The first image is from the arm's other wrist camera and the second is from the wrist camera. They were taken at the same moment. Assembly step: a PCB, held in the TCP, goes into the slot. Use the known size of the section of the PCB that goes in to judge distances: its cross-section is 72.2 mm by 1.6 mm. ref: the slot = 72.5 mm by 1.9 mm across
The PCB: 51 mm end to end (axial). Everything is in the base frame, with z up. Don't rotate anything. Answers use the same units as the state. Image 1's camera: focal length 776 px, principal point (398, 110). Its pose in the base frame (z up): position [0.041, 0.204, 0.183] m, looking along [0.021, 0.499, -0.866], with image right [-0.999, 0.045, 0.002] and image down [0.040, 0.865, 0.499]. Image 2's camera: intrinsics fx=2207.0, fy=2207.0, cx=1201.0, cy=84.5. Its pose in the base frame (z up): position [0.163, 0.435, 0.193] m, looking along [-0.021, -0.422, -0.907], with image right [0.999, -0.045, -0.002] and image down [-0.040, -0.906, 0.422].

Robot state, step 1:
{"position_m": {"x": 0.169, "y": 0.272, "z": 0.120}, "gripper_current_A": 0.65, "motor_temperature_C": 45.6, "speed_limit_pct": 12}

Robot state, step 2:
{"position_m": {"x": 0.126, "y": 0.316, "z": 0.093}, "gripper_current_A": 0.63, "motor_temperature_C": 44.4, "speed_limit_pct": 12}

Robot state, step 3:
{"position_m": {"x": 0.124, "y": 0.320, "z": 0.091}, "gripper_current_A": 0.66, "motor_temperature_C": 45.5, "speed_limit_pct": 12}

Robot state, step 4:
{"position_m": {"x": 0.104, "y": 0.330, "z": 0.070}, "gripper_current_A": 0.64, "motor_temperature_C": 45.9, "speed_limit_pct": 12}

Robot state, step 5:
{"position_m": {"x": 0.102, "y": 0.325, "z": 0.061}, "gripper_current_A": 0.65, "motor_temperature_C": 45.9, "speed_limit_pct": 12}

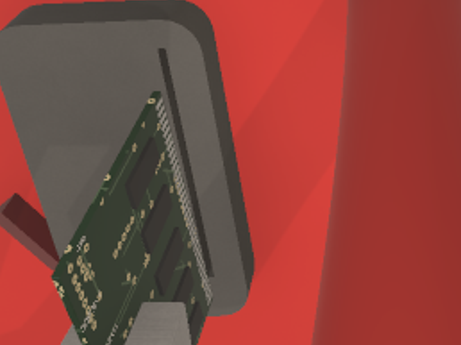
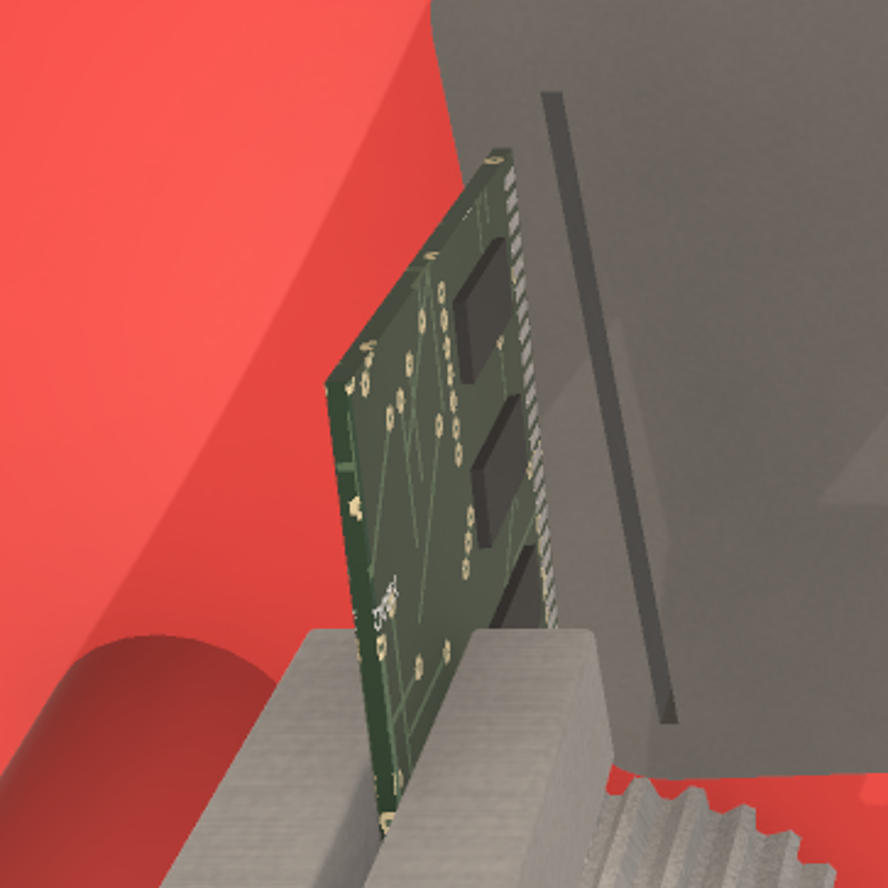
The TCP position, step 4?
{"x": 0.104, "y": 0.330, "z": 0.070}

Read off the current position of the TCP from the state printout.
{"x": 0.102, "y": 0.325, "z": 0.061}

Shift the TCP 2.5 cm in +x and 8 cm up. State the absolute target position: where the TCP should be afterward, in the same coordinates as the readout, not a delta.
{"x": 0.127, "y": 0.325, "z": 0.141}
